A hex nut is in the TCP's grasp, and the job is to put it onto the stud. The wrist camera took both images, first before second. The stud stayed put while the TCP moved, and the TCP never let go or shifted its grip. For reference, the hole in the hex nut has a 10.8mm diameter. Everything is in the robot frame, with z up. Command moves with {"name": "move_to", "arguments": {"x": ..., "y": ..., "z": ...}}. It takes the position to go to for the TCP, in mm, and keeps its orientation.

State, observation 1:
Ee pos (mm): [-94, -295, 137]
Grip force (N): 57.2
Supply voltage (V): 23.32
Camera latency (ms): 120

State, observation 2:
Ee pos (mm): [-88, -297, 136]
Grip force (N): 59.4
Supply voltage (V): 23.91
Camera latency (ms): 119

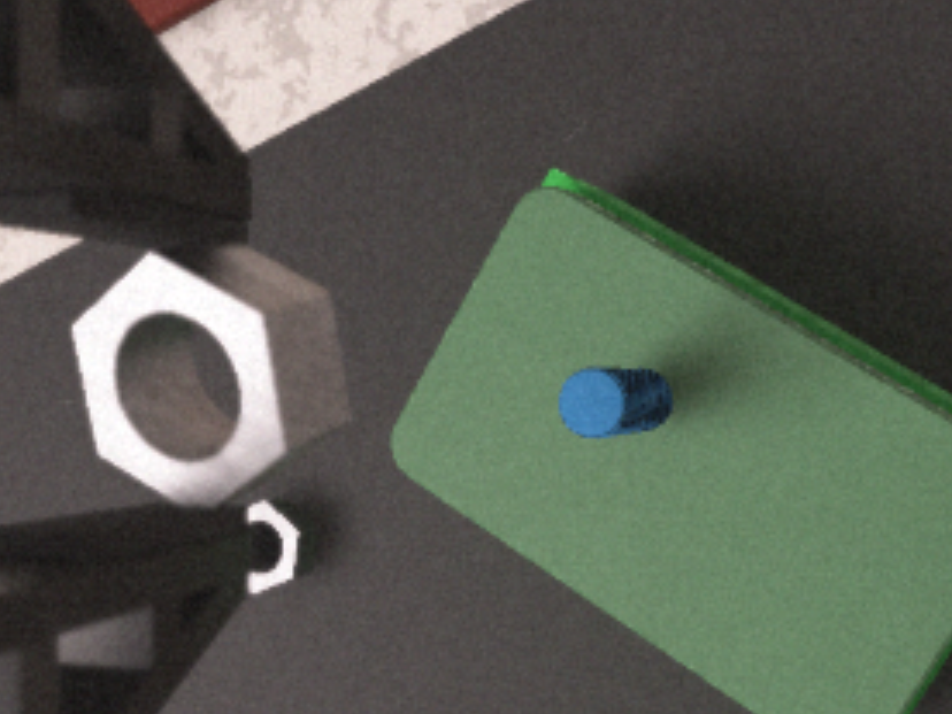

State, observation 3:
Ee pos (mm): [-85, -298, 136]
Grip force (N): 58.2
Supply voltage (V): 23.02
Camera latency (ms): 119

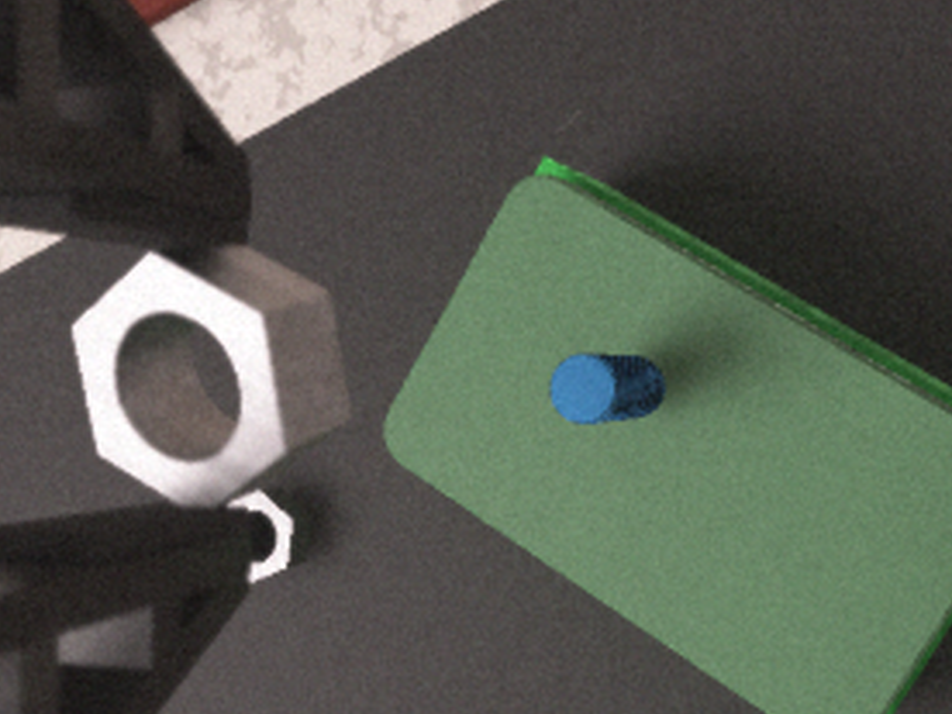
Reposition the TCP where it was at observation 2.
{"name": "move_to", "arguments": {"x": -88, "y": -297, "z": 136}}
